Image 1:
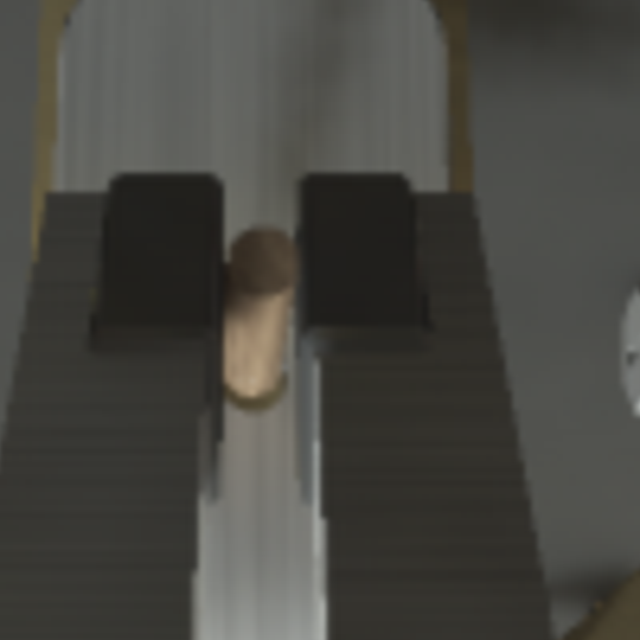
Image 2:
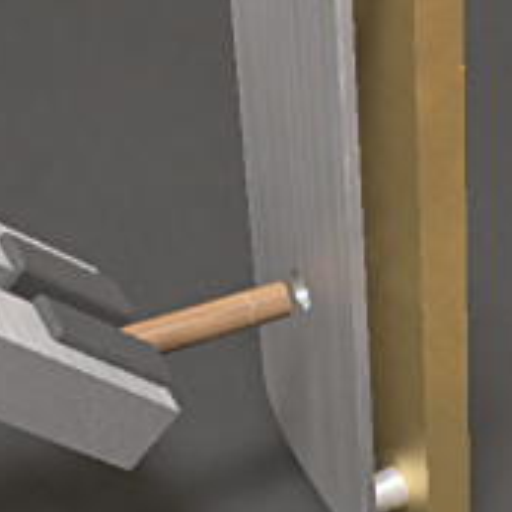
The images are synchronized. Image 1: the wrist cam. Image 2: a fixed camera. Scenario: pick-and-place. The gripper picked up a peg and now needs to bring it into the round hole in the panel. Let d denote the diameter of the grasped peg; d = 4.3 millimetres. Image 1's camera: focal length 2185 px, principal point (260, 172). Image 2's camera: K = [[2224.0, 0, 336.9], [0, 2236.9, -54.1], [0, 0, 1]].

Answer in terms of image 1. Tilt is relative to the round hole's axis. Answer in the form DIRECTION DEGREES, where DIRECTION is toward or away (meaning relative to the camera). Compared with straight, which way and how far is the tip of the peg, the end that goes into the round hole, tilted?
away 4
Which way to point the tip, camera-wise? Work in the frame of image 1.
Toward the camera.
